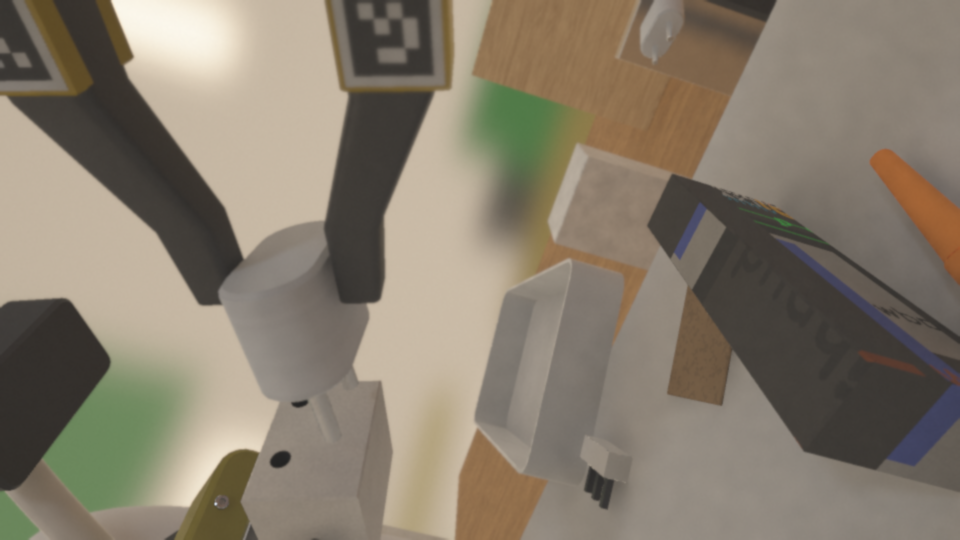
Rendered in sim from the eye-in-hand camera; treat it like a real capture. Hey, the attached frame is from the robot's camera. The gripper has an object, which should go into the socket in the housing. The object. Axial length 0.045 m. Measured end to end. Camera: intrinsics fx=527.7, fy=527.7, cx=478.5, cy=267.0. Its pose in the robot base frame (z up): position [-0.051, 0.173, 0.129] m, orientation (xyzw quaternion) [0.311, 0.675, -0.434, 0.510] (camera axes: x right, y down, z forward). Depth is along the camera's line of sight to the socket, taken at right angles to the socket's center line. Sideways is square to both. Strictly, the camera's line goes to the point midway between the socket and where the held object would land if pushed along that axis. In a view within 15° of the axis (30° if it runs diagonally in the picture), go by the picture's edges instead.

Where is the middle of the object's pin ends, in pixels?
(343, 410)
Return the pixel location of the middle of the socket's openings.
(291, 428)
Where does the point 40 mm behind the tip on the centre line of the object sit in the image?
(292, 270)
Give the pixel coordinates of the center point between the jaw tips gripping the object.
(294, 288)
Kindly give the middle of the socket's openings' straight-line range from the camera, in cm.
15.5 cm
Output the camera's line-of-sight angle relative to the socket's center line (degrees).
42.4°
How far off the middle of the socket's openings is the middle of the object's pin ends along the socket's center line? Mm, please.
9 mm
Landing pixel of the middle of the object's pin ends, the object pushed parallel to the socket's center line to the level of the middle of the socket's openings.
(348, 434)
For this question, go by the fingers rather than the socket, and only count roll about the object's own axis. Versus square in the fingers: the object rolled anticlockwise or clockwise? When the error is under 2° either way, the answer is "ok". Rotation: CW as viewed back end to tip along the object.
ok
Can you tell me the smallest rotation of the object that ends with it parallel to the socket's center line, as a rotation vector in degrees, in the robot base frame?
[-4, -9, -7]
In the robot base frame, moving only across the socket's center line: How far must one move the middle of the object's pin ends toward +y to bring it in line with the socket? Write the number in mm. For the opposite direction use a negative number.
-2
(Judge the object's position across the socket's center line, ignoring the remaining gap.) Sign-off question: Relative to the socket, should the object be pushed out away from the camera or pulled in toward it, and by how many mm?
Out away from the camera, 9 mm
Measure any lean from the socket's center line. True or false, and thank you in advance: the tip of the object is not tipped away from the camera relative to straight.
True
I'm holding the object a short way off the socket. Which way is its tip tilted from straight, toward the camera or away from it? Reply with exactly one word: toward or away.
toward
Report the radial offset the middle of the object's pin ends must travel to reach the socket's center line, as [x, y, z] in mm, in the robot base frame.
[4.4, -1.8, 15.2]
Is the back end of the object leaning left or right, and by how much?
Left, 4.6°
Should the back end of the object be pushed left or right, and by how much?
Right, 4.6°
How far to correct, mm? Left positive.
13 mm
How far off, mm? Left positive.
-13 mm
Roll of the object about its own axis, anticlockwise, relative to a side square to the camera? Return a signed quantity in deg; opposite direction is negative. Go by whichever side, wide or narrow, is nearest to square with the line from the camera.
-25.6
